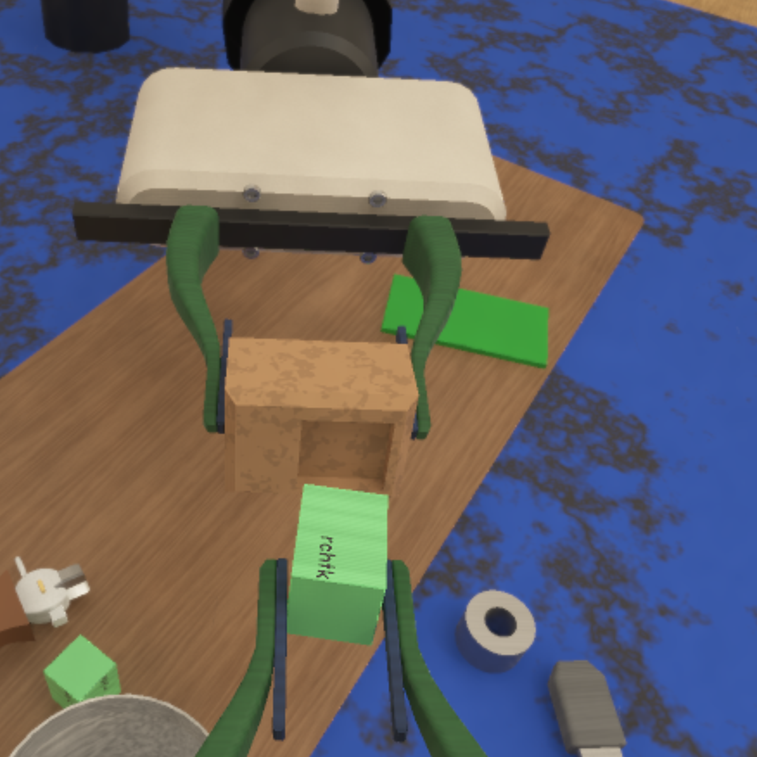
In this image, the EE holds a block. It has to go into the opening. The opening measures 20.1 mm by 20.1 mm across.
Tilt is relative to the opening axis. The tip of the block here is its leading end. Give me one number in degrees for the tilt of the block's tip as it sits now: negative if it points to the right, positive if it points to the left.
-7°

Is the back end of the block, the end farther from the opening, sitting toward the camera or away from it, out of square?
Toward the camera

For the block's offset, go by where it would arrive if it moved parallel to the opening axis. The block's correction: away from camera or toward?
Away from the camera.

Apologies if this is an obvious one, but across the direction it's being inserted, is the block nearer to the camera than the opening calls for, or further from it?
nearer

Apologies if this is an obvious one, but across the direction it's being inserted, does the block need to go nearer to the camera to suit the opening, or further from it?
further

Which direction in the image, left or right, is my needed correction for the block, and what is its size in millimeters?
Right, 1.9 mm

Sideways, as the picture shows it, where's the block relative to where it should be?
Too far left

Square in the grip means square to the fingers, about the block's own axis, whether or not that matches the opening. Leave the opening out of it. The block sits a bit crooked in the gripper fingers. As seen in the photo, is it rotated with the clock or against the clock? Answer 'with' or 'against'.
with

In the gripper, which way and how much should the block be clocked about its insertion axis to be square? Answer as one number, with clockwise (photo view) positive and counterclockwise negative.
-5°
